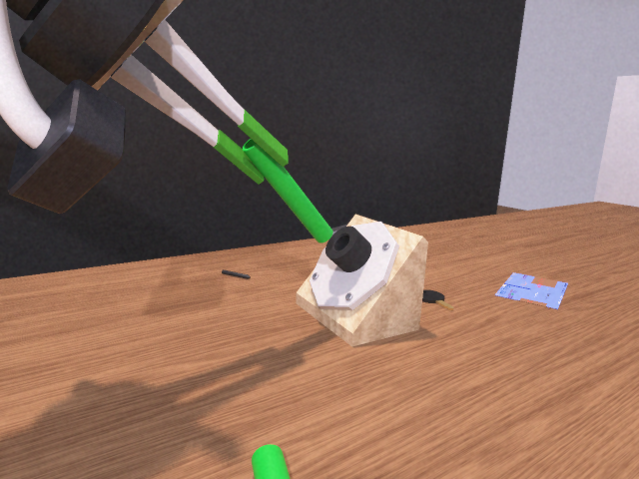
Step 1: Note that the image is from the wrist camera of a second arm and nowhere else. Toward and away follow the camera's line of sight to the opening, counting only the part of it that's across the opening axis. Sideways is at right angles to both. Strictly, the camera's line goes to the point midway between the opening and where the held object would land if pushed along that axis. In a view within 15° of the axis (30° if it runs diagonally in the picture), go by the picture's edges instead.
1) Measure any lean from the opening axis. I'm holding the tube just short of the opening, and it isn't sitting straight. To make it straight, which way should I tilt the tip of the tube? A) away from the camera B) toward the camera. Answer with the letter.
B
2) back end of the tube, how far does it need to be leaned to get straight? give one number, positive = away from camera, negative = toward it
+4°
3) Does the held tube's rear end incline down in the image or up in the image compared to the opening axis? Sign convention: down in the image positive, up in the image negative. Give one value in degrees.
-7
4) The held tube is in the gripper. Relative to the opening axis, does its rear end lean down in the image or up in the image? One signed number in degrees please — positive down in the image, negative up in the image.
-7
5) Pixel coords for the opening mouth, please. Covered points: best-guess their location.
[341, 242]
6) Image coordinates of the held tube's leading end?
[324, 235]
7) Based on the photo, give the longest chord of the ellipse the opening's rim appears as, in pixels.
19 px
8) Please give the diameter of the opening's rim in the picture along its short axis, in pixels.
11 px
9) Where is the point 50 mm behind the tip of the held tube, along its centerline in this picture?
[287, 188]
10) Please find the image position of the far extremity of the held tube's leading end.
[320, 231]
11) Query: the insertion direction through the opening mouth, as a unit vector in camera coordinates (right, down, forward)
[0.62, 0.57, 0.53]
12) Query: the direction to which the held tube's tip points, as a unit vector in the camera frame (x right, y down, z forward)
[0.51, 0.63, 0.59]
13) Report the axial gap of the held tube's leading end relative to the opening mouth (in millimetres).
16.1 mm
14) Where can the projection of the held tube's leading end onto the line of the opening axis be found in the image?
[328, 229]
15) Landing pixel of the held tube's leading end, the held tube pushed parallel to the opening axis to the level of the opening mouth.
[337, 247]
